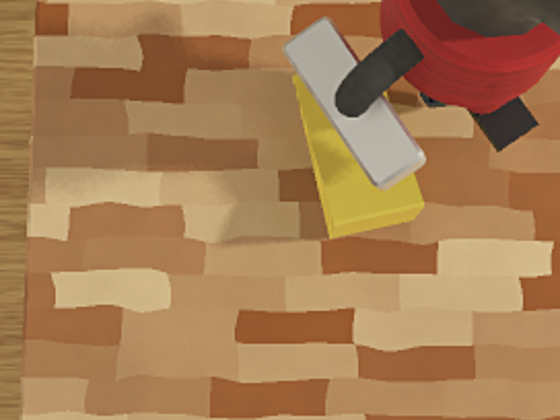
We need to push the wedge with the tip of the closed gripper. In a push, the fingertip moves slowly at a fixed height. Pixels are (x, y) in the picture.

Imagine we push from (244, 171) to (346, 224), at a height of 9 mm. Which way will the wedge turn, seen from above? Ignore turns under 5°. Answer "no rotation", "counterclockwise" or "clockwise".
counterclockwise
